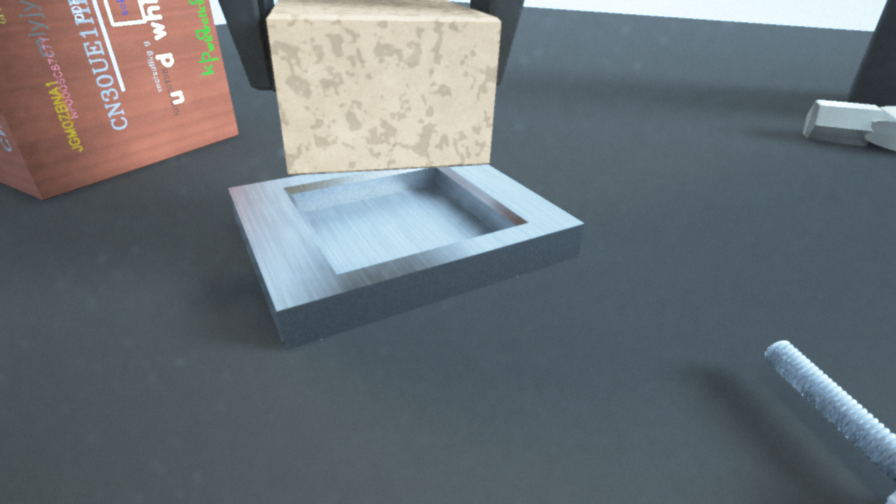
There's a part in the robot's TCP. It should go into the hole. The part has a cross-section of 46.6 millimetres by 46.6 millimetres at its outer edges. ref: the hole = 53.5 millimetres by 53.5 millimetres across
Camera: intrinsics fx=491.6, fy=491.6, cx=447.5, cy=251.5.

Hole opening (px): (398, 204)
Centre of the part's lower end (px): (380, 139)
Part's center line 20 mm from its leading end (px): (378, 61)
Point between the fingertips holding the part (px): (379, 82)
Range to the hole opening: 15.4 cm
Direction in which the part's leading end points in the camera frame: [-0.04, 0.86, 0.51]

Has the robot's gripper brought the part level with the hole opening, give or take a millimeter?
No
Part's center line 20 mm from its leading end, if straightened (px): (375, 61)
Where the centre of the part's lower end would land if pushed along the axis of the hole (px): (385, 215)

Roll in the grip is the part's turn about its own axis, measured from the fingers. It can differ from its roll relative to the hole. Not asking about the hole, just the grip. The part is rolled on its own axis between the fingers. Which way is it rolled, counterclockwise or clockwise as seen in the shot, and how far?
Counterclockwise, 4°

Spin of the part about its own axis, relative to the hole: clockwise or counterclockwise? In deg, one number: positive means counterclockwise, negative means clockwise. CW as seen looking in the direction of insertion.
-15

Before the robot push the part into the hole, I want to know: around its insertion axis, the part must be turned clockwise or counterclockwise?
Counterclockwise

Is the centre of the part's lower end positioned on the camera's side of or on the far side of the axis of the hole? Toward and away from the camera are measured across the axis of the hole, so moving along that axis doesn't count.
Camera's side

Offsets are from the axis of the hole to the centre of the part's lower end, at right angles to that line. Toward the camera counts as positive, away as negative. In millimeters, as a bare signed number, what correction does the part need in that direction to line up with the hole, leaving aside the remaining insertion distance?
-8

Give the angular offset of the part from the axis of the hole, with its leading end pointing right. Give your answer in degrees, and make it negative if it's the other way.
-2

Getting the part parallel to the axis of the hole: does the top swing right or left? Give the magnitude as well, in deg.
2 degrees left
